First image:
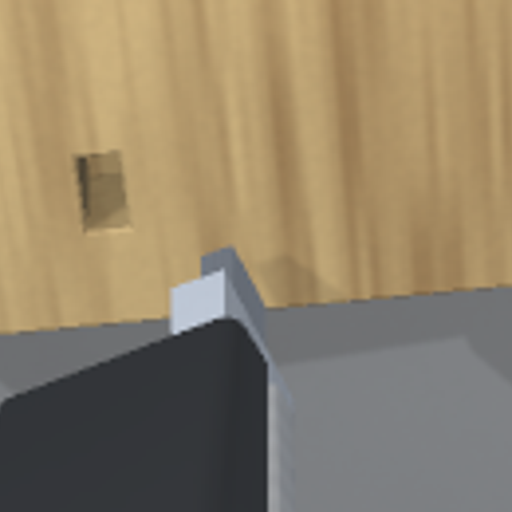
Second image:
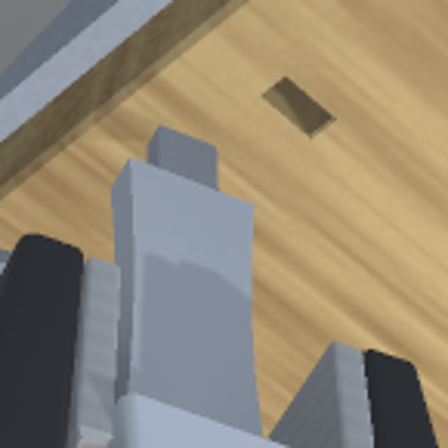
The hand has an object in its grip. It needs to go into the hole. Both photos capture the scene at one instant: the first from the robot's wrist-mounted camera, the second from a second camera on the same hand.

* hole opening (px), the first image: (103, 194)
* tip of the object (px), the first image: (233, 279)
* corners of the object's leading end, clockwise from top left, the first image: (200, 254), (232, 243), (265, 303), (233, 314)
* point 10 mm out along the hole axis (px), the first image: (100, 299)
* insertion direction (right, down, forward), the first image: [-0.04, -0.49, 0.87]
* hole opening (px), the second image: (296, 108)
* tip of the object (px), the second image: (182, 144)
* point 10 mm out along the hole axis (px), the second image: (301, 195)
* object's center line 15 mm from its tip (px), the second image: (183, 282)
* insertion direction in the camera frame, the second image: [0.03, -0.52, 0.85]
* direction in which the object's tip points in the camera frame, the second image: [-0.01, -0.50, 0.86]
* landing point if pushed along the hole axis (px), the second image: (183, 122)
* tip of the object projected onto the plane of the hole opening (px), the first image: (231, 251)
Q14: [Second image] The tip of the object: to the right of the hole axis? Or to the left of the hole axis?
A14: left
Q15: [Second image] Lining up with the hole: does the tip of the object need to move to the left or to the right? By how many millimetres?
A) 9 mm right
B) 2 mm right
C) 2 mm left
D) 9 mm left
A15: A
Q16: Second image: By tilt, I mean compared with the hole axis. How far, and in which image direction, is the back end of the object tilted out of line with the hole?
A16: 2.1° to the right
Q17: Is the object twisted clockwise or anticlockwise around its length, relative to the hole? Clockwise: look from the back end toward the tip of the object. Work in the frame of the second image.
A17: anticlockwise
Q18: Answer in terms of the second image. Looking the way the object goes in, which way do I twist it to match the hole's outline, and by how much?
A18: Clockwise, 18.5°
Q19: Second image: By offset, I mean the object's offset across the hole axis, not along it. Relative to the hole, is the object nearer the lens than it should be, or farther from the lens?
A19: Farther
